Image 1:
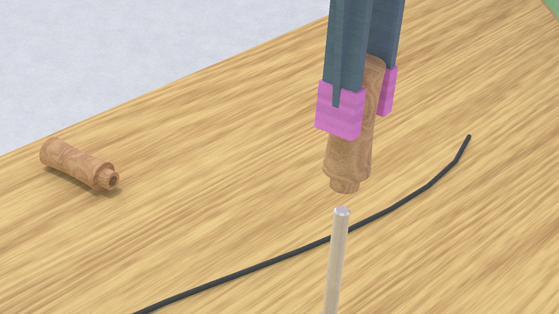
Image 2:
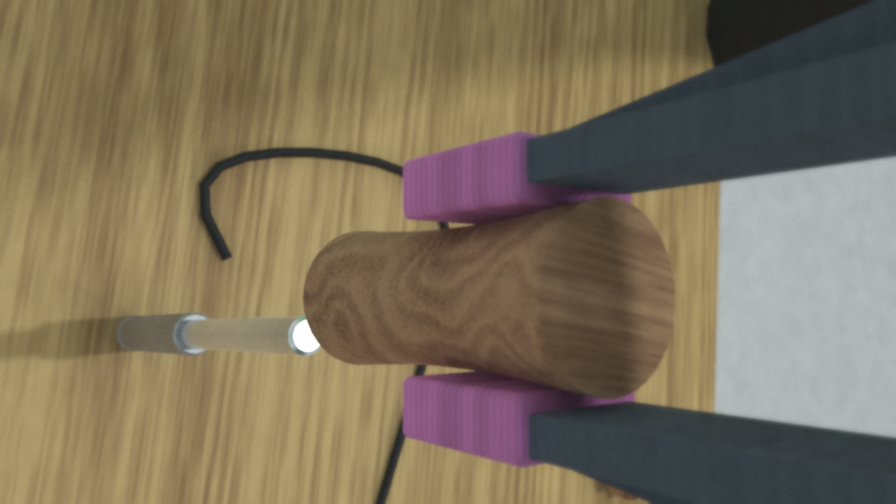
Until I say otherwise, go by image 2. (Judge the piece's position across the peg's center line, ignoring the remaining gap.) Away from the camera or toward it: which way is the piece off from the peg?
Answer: toward
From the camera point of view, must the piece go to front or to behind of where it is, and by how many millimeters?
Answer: To behind, 3 mm
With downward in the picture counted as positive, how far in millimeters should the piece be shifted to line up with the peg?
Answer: +6 mm
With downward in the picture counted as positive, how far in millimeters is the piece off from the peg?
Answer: -6 mm
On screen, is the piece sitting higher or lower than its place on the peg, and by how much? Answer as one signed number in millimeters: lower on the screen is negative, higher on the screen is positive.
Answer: +6 mm
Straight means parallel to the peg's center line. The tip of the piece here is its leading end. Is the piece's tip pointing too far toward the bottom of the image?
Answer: No
